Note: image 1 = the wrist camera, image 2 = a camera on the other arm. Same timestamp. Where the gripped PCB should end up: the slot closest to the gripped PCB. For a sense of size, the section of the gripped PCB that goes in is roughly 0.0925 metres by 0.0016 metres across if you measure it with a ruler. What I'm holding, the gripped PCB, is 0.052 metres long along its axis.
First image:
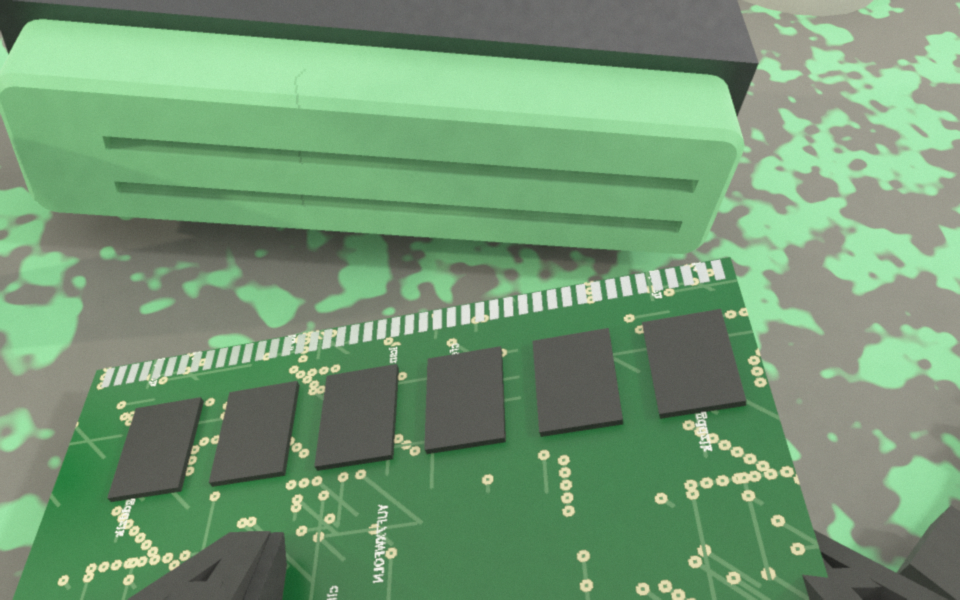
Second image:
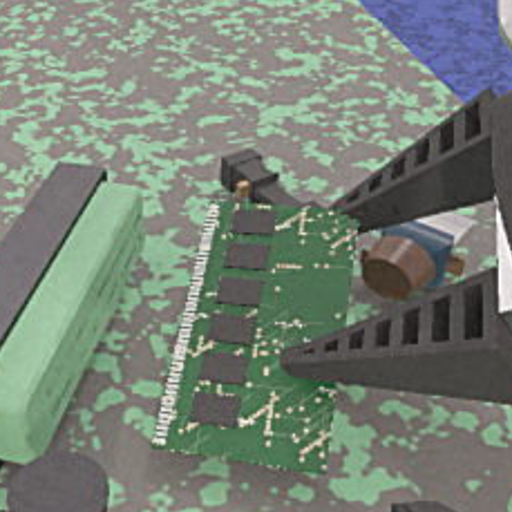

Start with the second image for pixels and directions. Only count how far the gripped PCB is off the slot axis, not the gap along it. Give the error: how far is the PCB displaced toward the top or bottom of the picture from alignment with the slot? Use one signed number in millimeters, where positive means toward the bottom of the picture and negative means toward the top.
+3 mm
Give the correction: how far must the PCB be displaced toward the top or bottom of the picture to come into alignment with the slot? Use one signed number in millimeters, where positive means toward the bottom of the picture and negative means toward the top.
-3 mm
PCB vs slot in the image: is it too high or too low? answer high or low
low
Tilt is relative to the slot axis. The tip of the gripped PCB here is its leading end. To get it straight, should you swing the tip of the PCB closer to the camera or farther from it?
closer
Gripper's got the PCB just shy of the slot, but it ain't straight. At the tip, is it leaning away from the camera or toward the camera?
Away
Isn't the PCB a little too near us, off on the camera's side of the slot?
No
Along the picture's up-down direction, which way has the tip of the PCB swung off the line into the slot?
Downward
